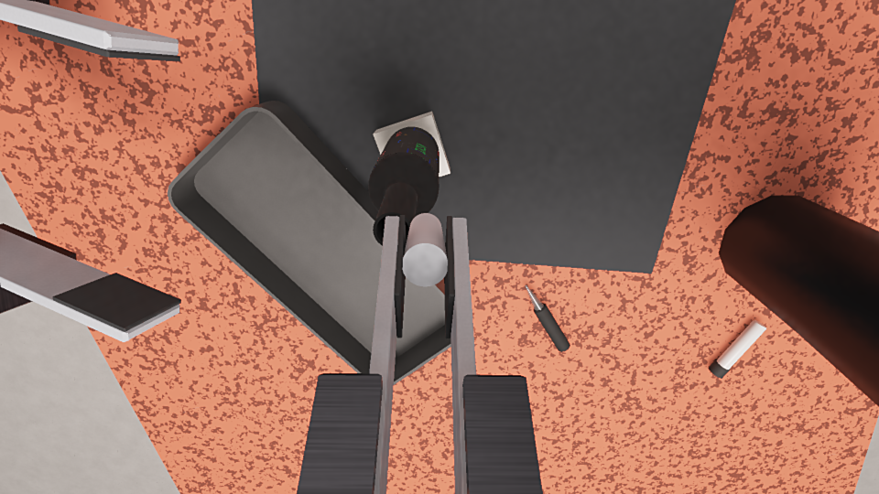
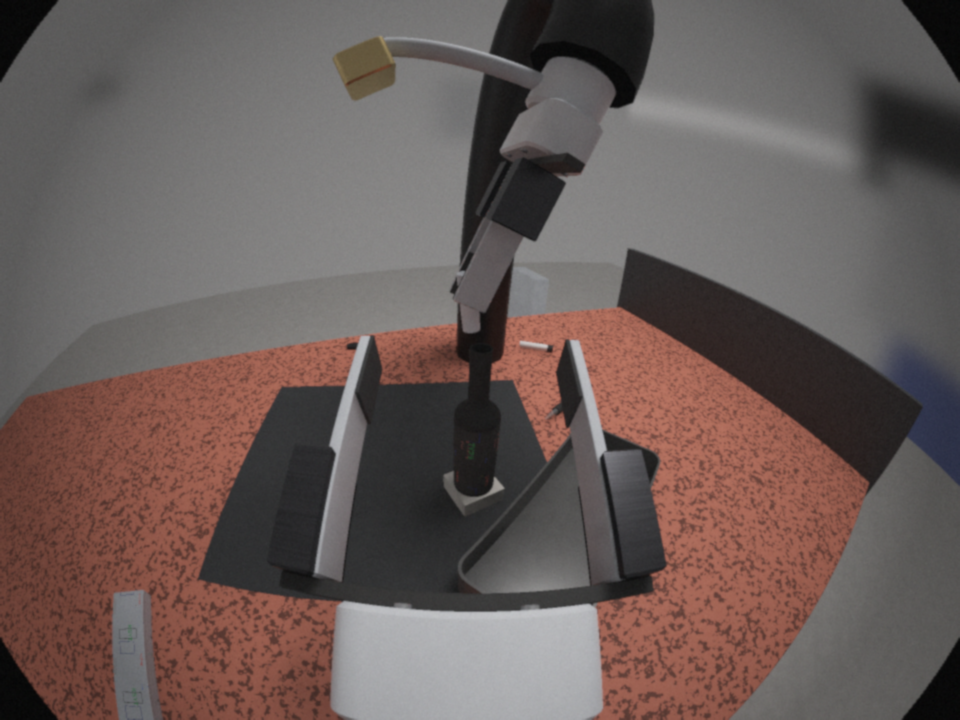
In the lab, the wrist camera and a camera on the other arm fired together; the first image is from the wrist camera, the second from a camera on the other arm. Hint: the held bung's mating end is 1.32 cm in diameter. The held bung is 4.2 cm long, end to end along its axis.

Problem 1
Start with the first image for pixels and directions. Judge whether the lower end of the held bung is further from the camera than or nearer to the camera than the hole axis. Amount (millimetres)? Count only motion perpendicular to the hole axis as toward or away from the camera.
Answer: 7.0 mm nearer
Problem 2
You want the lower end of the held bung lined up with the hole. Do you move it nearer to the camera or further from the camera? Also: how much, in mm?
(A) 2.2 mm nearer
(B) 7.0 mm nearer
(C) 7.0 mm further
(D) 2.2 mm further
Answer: C
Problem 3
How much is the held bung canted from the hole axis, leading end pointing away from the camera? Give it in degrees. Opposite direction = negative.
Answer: 6.7
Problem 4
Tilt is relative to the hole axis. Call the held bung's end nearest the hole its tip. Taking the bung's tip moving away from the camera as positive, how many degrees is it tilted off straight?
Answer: 6.7°
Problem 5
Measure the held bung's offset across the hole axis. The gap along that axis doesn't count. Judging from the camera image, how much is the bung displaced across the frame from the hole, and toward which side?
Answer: 12.9 mm toward the right
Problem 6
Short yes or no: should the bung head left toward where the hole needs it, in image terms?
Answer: Yes
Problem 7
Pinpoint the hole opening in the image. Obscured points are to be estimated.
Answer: (392, 230)
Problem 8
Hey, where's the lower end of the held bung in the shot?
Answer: (425, 228)
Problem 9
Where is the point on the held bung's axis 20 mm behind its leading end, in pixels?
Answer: (425, 243)
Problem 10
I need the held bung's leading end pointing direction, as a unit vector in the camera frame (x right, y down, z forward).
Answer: [-0.02, -0.30, 0.95]
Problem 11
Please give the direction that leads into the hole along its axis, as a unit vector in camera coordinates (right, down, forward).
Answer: [0.00, -0.41, 0.91]
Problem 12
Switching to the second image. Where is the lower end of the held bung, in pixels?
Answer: (471, 329)
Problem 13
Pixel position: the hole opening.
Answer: (481, 348)
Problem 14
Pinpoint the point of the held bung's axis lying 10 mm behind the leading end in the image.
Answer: (470, 316)
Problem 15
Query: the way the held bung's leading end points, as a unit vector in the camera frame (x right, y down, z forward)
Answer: [0.07, 0.87, 0.49]
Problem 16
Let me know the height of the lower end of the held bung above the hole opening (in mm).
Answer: 8.5
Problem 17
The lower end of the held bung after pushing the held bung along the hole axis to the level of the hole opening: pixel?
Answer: (471, 339)
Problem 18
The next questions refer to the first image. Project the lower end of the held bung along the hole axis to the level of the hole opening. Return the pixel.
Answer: (426, 220)
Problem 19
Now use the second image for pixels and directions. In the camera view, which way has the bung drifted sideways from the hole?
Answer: To the left
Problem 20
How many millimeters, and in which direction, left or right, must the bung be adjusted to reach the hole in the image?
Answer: 7.8 mm, right
